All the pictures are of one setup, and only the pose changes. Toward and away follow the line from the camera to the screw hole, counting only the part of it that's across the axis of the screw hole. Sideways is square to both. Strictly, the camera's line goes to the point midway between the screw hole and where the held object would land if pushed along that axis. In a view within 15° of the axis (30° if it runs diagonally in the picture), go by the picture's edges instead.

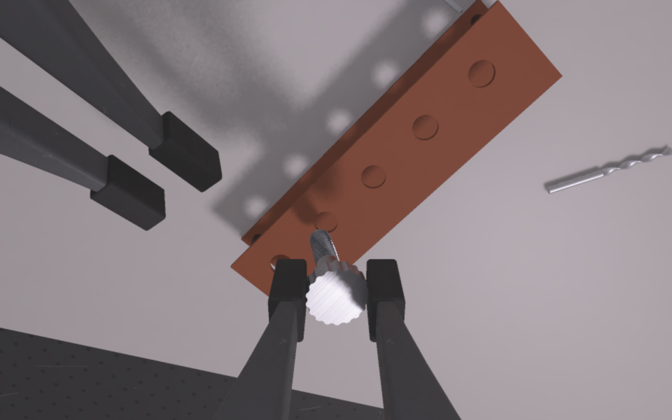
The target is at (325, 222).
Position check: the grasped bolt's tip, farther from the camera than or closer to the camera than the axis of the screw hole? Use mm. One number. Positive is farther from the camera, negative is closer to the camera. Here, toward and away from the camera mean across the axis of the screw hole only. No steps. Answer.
2
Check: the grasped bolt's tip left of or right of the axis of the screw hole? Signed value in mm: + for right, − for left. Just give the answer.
-2

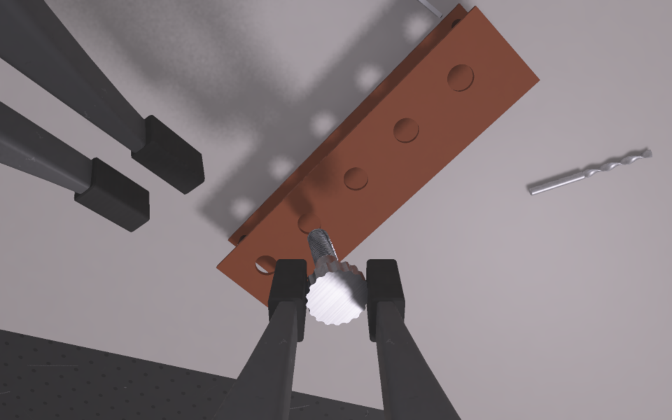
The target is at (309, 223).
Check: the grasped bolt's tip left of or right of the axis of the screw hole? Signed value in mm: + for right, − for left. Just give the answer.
4

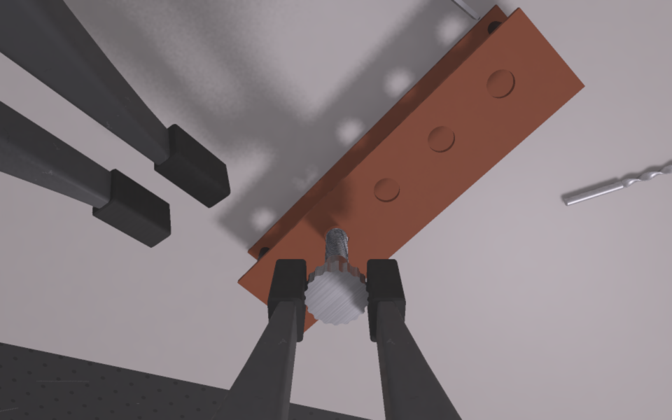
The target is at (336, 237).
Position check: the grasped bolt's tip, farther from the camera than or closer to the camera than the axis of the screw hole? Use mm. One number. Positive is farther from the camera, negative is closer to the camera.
0
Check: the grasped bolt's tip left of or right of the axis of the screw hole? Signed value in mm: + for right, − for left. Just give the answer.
0

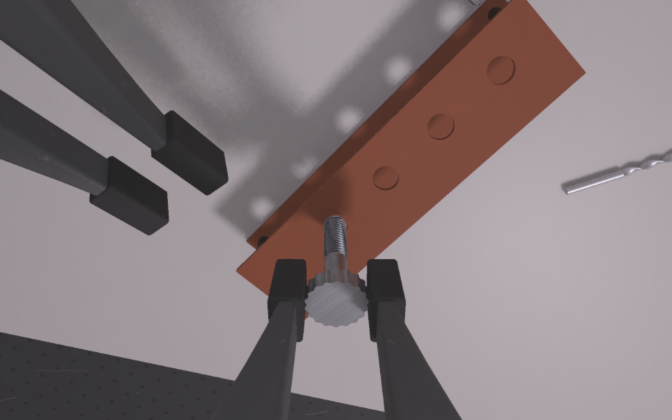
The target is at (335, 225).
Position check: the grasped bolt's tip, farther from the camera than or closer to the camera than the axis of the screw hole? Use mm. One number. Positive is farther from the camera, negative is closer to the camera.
-2
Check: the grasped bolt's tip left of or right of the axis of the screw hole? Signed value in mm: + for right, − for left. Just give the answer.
0

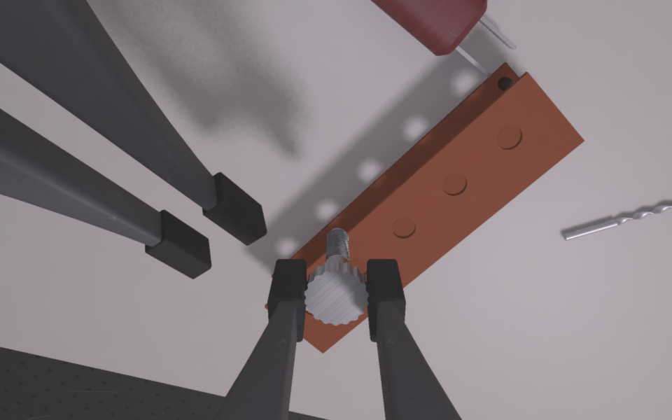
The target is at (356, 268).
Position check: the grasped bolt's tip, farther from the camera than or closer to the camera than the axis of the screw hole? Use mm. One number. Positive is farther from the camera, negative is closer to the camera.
-20
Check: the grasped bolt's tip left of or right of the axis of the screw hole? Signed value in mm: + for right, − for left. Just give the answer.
-7

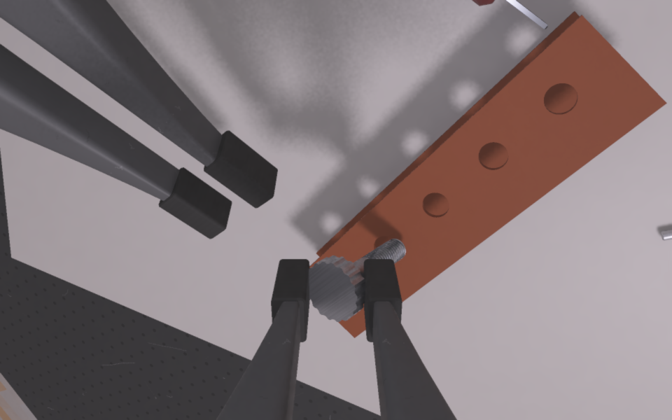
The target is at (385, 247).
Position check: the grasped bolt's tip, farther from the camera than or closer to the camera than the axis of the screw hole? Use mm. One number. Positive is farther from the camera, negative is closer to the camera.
-4
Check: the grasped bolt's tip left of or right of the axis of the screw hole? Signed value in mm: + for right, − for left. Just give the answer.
4

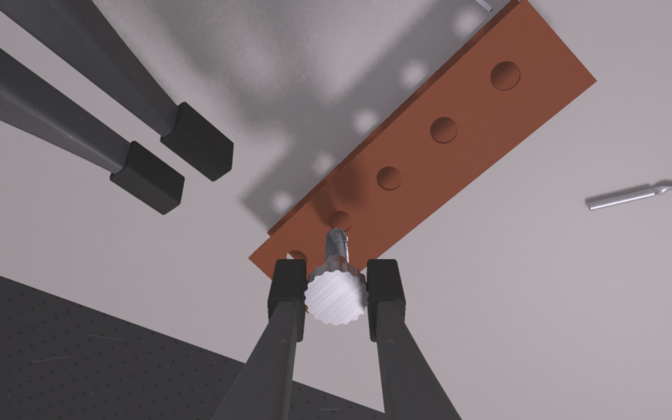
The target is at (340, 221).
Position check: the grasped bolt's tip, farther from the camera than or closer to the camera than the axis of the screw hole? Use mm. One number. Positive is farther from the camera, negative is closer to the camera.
3
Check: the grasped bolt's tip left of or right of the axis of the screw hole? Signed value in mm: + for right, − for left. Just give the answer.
1

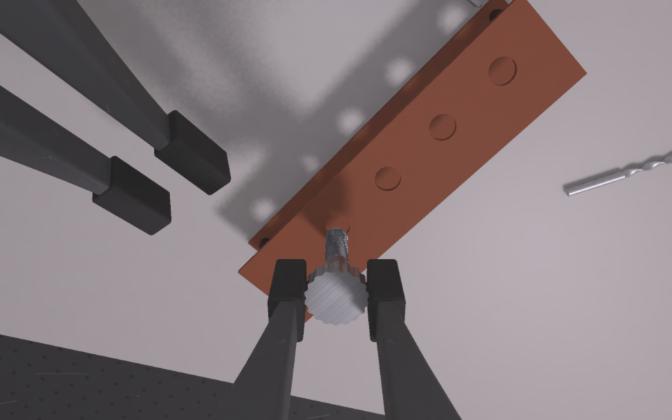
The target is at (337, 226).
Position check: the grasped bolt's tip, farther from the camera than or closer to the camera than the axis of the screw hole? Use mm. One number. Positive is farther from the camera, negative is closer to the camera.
4
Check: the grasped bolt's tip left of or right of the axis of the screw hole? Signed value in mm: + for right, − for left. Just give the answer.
0
